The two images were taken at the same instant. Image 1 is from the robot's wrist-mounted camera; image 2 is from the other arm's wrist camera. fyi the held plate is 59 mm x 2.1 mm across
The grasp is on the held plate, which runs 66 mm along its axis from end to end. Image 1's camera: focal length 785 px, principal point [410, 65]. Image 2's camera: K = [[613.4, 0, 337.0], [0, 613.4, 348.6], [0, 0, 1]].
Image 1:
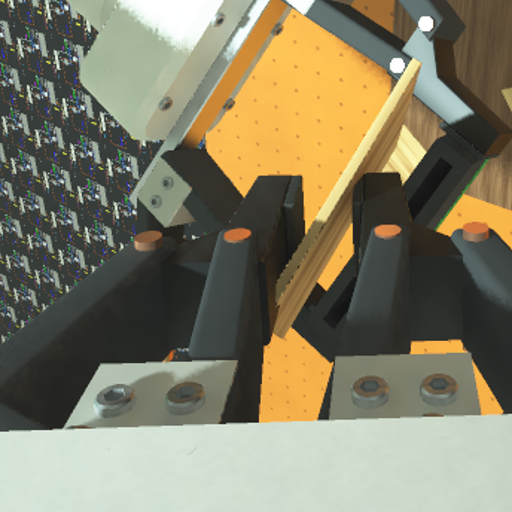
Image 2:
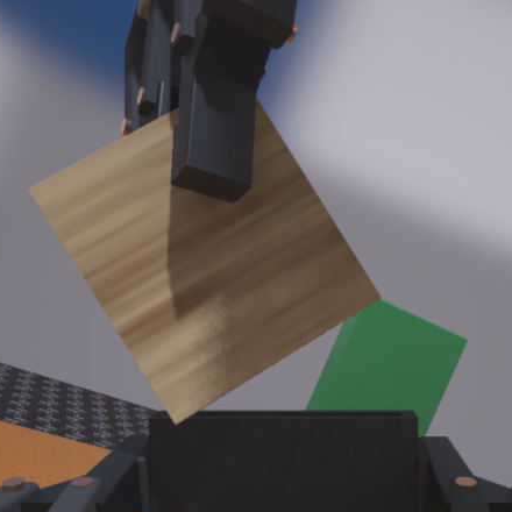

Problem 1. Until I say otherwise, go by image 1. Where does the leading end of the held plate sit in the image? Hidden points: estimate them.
[339, 236]
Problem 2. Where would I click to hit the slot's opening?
[385, 245]
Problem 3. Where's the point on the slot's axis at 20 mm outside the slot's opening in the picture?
[360, 264]
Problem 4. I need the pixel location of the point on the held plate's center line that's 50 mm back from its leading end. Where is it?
[341, 199]
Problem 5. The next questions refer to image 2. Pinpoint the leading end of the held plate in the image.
[281, 359]
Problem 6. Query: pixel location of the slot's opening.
[285, 414]
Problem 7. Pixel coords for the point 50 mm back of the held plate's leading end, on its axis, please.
[173, 187]
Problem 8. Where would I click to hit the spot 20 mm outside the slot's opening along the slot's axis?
[284, 338]
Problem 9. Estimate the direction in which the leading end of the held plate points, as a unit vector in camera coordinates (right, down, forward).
[0.53, 0.85, 0.00]
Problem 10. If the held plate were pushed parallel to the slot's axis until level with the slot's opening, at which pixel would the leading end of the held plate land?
[281, 421]
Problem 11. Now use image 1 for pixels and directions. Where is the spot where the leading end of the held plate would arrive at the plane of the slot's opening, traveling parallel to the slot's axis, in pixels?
[359, 223]
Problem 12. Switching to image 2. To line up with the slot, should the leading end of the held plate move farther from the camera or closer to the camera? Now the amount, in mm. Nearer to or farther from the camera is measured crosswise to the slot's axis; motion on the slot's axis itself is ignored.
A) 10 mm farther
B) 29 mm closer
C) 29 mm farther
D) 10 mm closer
A
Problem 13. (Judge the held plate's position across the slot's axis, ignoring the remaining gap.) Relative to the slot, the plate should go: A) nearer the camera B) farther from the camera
B
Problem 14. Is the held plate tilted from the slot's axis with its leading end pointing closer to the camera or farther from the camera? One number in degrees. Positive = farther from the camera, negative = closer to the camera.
-8
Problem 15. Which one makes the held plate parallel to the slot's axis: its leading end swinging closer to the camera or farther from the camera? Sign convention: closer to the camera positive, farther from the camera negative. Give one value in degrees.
-8
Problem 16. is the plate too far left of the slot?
yes
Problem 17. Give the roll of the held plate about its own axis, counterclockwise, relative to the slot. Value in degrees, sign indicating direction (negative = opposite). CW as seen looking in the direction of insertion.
9
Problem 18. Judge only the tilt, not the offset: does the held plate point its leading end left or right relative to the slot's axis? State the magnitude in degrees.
right, 31°
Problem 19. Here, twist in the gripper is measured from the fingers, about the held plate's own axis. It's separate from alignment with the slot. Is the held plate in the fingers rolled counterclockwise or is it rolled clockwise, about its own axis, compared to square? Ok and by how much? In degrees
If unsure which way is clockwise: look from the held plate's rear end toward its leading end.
clockwise, 31°
